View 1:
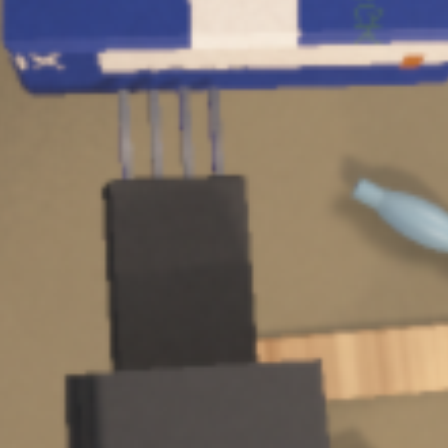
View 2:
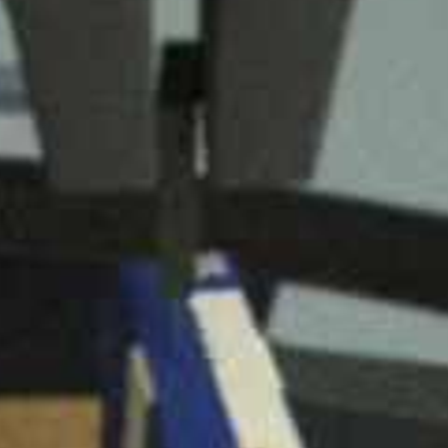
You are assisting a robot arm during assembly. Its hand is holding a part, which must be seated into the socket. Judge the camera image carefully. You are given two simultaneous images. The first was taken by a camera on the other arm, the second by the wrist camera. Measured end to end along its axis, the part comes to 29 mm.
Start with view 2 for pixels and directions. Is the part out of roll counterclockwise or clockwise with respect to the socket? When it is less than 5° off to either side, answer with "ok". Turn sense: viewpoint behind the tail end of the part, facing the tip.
clockwise
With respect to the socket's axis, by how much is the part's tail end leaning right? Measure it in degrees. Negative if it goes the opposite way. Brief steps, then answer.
Tip at [178, 319]
20 mm back along its center line: [177, 157]
If it were straight, that would be at [192, 151]
The difference has a component of 14.4 px left
At about 10.79 px/mm, that's 14.4 / 10.79 = 1.3 mm
Its tail end leans asin(1.3 / 20) = 4° that way, so its tip points right
=> -4
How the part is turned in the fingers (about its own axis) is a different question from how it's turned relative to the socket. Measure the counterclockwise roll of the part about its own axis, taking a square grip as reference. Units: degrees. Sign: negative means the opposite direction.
-4
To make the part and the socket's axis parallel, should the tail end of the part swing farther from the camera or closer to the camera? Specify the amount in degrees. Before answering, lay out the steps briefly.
If it were straight, the part would be seen about 51° from end-on
It's seen about 49° from end-on
Its tail end leans 51 - 49 = 2° closer to the camera, so its tip points farther from the camera
=> 2° farther
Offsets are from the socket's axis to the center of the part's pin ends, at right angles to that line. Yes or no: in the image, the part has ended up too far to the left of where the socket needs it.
Yes
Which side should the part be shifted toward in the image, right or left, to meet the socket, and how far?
Right, 2.7 mm
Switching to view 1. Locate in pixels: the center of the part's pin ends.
[168, 89]
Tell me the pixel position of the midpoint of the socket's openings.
[191, 69]
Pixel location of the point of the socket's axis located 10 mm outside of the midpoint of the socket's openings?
[194, 191]
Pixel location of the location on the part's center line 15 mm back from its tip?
[179, 272]
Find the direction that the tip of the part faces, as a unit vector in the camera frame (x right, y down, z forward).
[-0.06, -0.98, 0.16]
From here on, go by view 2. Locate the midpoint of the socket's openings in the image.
[202, 337]
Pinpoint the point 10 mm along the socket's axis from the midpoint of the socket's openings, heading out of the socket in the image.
[210, 258]
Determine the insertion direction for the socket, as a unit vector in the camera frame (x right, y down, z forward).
[-0.05, 0.72, 0.70]
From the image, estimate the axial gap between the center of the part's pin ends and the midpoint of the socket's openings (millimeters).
1.0
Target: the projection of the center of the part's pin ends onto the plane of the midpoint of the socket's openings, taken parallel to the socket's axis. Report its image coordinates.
[177, 327]
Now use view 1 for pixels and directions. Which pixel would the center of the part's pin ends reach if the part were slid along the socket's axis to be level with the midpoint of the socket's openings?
[168, 77]
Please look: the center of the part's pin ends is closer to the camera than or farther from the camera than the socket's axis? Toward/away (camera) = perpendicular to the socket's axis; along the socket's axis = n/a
farther
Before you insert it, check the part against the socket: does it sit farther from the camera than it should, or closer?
Farther
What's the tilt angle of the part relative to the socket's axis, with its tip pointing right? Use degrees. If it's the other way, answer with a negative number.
-2
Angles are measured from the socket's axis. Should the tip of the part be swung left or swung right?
It should be swung right.
